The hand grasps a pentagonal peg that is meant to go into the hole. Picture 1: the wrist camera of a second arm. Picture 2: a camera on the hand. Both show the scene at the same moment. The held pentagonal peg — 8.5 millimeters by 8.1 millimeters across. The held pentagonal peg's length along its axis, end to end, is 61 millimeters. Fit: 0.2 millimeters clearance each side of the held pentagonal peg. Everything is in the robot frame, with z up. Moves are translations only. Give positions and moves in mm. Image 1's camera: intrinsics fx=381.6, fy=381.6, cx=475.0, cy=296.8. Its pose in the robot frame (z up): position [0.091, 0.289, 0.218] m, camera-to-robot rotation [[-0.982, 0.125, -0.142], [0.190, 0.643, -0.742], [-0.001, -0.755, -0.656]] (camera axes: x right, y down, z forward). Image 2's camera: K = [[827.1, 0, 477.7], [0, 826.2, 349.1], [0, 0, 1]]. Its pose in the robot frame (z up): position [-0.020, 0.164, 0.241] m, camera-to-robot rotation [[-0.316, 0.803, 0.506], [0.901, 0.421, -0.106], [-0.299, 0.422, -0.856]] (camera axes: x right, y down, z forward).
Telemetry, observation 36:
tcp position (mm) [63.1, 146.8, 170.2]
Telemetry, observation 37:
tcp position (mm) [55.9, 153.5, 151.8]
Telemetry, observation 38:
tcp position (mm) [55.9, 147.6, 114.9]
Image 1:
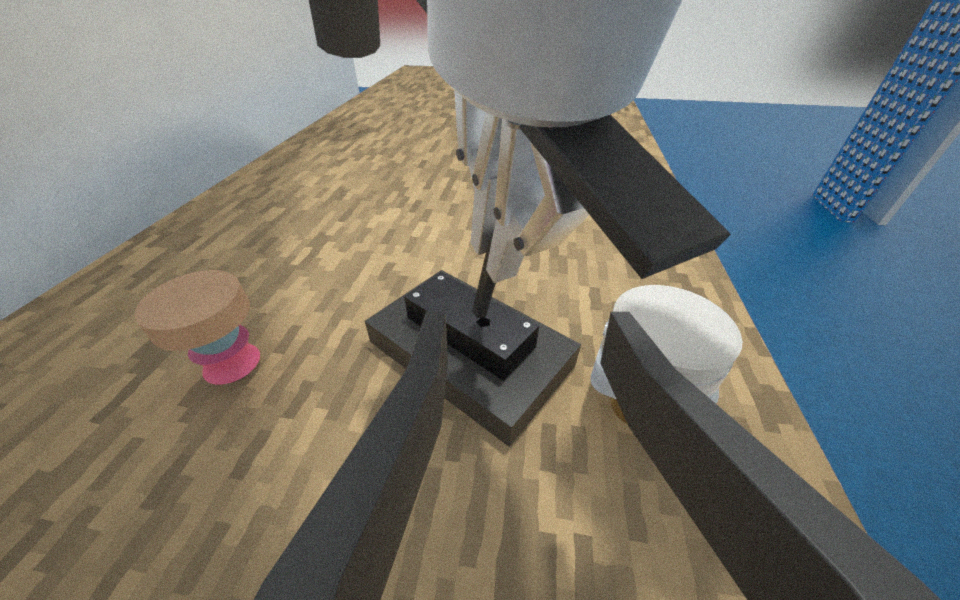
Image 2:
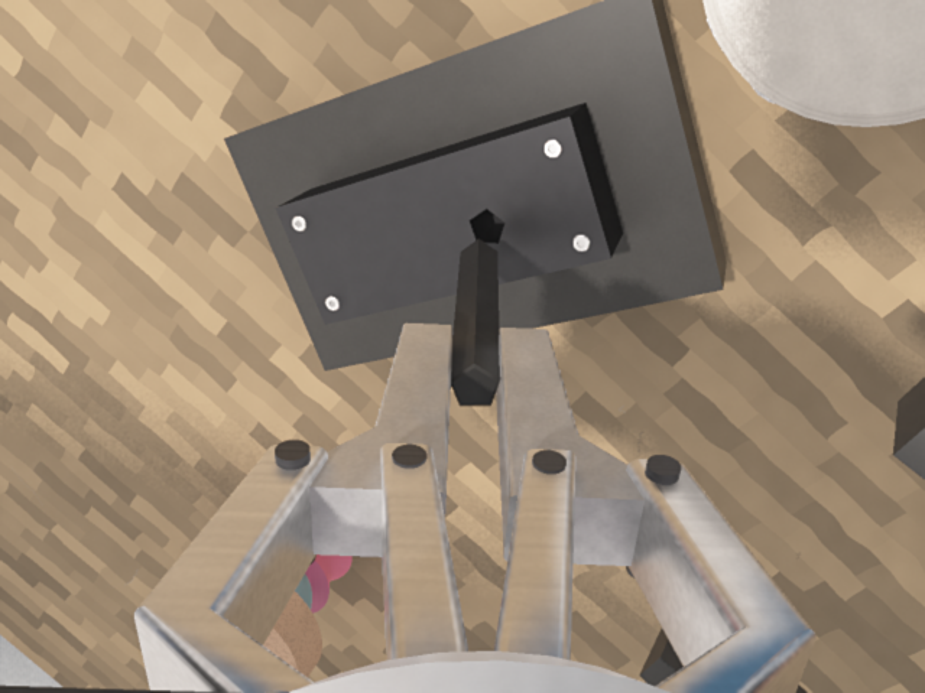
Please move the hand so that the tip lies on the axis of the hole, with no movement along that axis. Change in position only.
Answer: [-2.9, -2.4, 0.0]
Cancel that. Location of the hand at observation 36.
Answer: [63.1, 146.8, 170.2]
